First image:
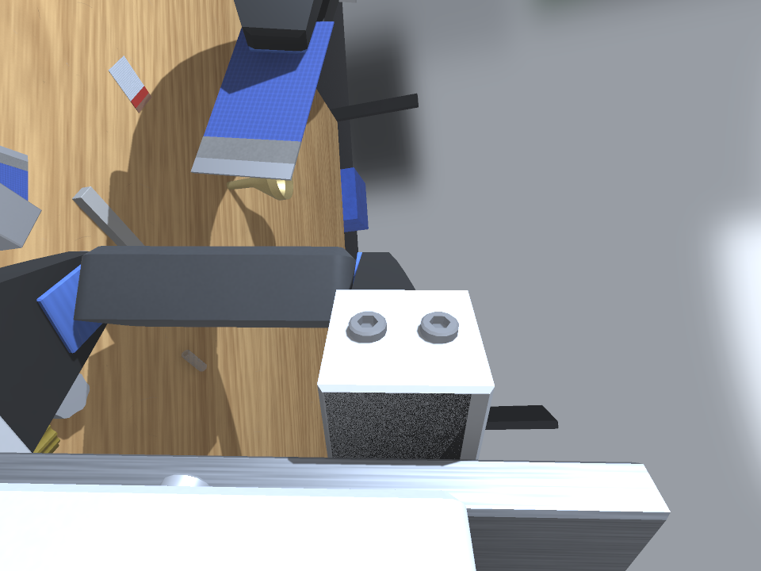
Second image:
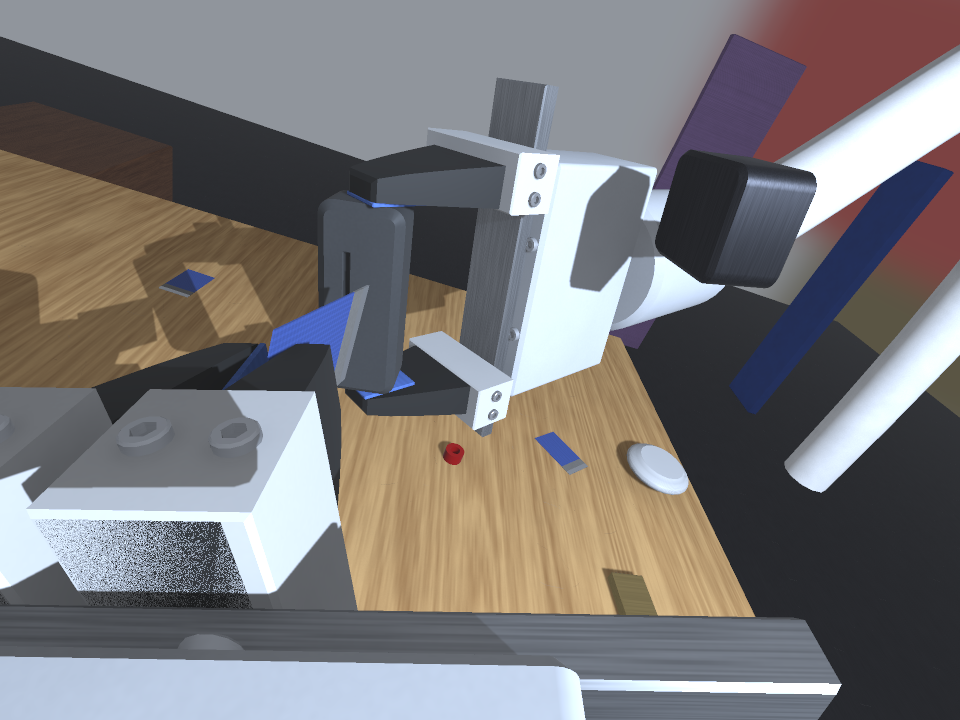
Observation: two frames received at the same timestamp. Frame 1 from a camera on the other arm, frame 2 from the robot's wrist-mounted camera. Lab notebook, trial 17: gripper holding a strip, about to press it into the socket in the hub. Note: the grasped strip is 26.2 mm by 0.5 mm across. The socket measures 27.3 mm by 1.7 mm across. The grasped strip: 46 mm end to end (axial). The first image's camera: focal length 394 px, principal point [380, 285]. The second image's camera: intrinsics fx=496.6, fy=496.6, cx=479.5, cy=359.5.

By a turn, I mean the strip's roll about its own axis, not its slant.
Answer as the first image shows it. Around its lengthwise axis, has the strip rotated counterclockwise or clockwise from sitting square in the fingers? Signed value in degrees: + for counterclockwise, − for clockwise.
18
